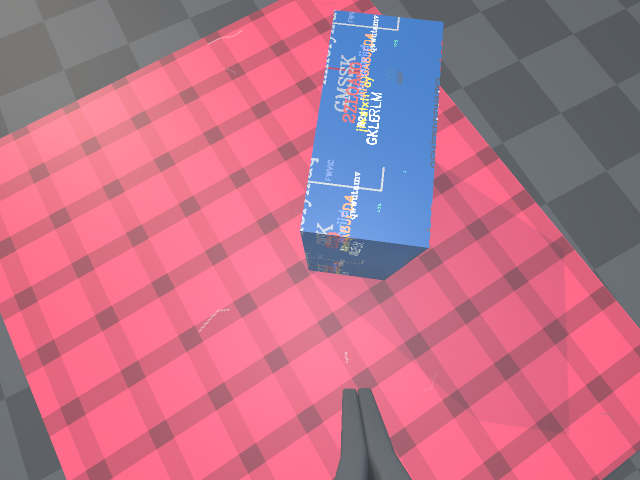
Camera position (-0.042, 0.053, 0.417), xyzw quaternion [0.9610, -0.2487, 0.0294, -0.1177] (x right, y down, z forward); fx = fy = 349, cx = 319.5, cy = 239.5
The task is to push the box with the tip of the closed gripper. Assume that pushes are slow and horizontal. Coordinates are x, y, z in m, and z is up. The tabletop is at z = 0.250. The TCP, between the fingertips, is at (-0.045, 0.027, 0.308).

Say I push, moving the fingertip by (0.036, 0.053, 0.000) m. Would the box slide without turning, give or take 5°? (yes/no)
yes

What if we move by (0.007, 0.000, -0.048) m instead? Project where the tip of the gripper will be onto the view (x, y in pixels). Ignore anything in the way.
(360, 375)
